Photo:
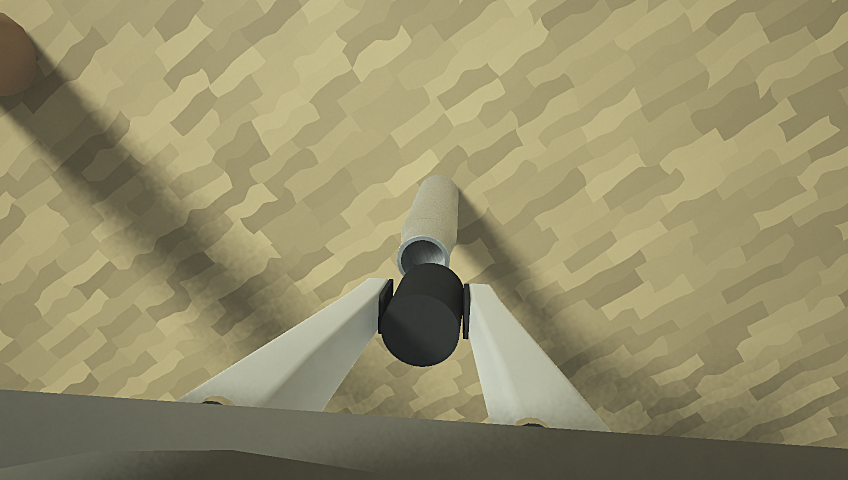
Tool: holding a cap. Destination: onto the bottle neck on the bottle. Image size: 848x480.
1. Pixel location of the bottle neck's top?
[422, 261]
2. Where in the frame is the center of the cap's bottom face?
[431, 294]
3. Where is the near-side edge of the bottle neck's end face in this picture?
[427, 235]
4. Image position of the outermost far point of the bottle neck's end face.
[418, 285]
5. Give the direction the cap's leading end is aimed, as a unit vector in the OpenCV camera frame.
[0.12, -0.27, 0.96]
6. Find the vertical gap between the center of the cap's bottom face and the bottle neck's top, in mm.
3.3 mm
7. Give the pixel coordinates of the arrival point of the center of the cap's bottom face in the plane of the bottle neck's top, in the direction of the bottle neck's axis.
[432, 290]
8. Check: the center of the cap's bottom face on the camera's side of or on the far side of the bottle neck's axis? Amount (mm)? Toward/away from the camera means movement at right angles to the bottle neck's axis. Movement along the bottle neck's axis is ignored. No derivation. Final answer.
far side, 10.0 mm
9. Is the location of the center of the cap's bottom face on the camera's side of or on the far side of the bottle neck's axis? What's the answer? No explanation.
far side
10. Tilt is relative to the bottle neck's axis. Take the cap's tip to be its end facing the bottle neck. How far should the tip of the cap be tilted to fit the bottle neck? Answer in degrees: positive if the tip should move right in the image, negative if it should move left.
-4°
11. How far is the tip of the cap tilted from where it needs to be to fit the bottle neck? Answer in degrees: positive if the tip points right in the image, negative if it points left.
+4°
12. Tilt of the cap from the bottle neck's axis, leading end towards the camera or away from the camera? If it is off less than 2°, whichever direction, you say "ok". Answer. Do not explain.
ok
